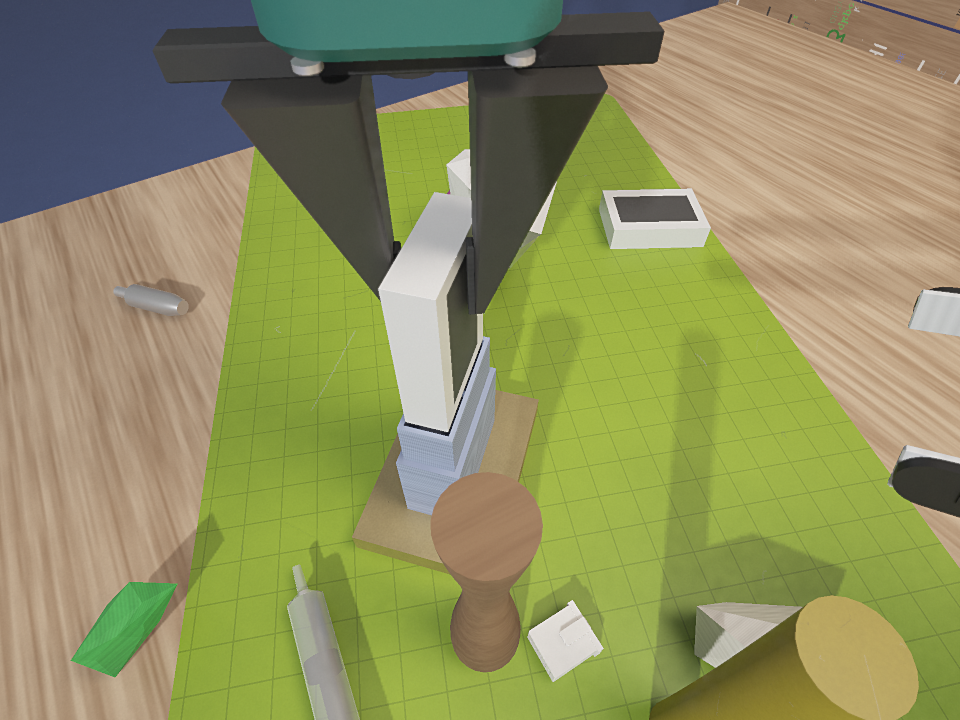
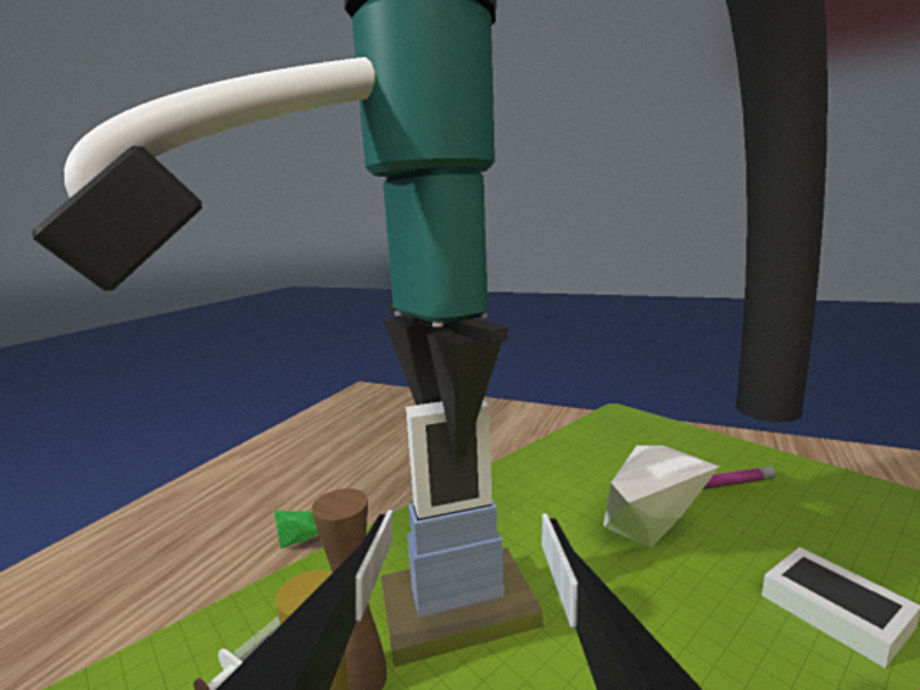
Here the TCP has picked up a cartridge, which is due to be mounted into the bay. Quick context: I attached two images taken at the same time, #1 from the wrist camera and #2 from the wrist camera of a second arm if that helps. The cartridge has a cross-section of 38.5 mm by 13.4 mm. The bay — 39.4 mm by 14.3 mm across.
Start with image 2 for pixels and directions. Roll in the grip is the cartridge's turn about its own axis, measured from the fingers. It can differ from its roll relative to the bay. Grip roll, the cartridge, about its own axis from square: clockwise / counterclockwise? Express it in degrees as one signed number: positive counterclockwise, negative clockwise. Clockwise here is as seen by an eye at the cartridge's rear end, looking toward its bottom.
-21

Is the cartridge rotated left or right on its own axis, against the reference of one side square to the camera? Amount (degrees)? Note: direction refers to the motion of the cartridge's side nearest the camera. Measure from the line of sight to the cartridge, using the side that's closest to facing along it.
right, 12°
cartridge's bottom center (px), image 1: (446, 377)
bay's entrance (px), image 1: (446, 380)
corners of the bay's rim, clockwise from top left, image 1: (444, 331), (484, 340), (448, 436), (403, 425)
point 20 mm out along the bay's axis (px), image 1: (442, 338)
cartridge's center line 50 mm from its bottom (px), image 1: (436, 254)
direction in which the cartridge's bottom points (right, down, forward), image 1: [0.00, 0.63, 0.77]
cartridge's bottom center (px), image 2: (452, 503)
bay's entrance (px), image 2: (452, 505)
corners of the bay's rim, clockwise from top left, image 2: (412, 505), (484, 491), (492, 505), (417, 521)
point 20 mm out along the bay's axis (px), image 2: (450, 470)
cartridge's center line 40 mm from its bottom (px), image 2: (448, 433)
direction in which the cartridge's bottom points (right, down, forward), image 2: [0.05, 0.96, 0.26]
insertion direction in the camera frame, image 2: [0.05, 0.96, 0.26]
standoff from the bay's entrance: 1 mm
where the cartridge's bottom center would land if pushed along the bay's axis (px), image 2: (452, 505)
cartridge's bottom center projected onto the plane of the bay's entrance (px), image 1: (446, 379)

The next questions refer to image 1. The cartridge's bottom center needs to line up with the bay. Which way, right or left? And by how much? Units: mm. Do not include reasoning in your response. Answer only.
0 mm
